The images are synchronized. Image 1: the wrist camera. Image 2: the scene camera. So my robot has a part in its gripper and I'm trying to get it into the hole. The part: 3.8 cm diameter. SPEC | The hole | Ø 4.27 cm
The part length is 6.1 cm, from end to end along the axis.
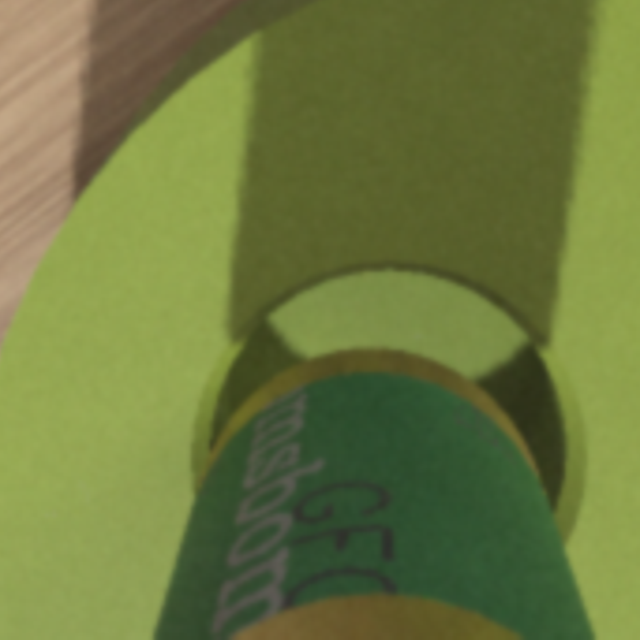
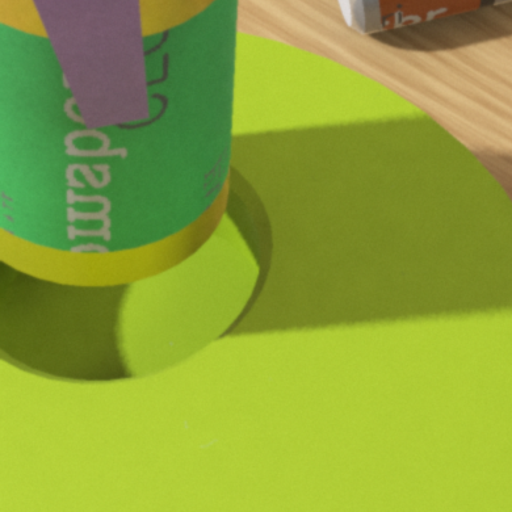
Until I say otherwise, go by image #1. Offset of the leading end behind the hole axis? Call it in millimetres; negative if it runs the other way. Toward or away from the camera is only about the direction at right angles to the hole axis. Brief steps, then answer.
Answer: Image #1: leading end at (370, 527), hole at (388, 458)
Image #2: leading end at (93, 192), hole at (112, 254)
Let g be the gap along the axis, d the offset away from image #1's camera, and s the offset to the right in image #1
s ≈ -2.3 mm
In image #1 it looks 6.3 mm out along the axis: 0.52 g + 0.85 d + 0.01 s = 6.3
In image #2 it looks 9.1 mm out along the axis: 0.64 g + 0.02 d - 0.77 s = 9.1
Solving: g = 11.4 mm, d = 0.4 mm
=> 0.4
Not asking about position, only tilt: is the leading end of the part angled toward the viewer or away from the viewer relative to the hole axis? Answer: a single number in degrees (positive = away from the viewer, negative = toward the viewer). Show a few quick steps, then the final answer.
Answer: Leading end at (370, 527)
10 mm back along its center line: (371, 579)
If it were straight, that would be at (371, 595)
The difference has a component of 15.3 px toward the viewer
At about 10.09 px/mm, that's 15.3 / 10.09 = 1.5 mm
Its rear end leans asin(1.5 / 10) = 9° that way, so its leading end points away from the viewer
=> 9
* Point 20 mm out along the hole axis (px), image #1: (394, 579)
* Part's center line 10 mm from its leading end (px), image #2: (93, 145)
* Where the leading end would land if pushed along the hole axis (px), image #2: (106, 243)
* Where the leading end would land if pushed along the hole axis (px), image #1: (369, 462)
